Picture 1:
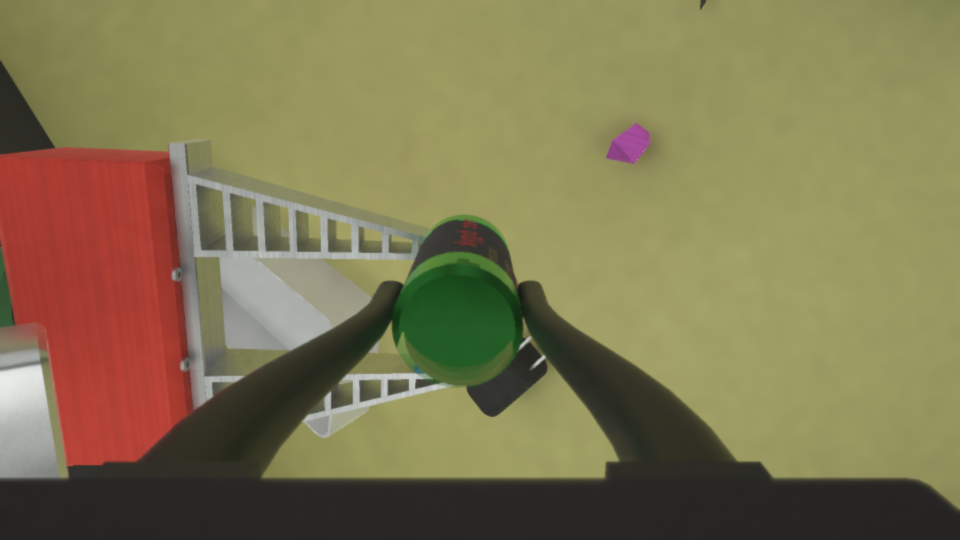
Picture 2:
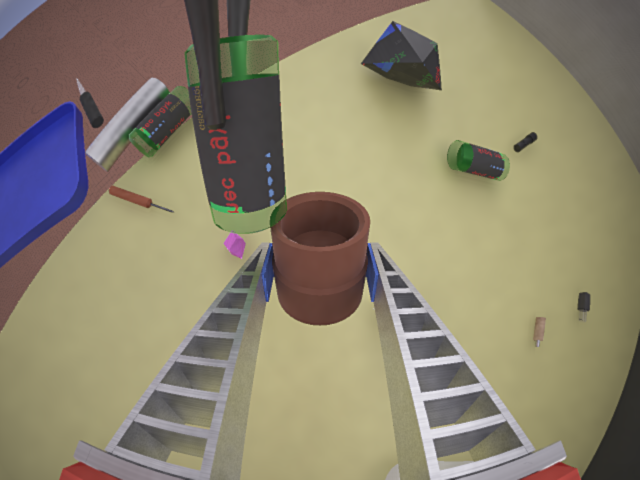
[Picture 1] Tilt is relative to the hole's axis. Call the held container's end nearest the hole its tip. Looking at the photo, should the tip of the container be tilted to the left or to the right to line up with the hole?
To the right.
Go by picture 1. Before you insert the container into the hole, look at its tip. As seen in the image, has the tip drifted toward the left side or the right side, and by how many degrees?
The left side, 3 degrees
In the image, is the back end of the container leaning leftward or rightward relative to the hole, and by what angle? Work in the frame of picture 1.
Rightward, 3°
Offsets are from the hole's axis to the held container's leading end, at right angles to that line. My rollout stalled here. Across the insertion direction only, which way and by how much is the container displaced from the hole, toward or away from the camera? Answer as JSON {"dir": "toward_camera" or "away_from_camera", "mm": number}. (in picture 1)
{"dir": "toward_camera", "mm": 27.9}
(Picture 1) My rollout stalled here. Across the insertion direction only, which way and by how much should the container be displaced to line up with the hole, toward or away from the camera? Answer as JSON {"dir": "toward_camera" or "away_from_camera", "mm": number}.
{"dir": "away_from_camera", "mm": 27.9}
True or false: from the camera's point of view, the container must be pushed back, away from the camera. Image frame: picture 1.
True
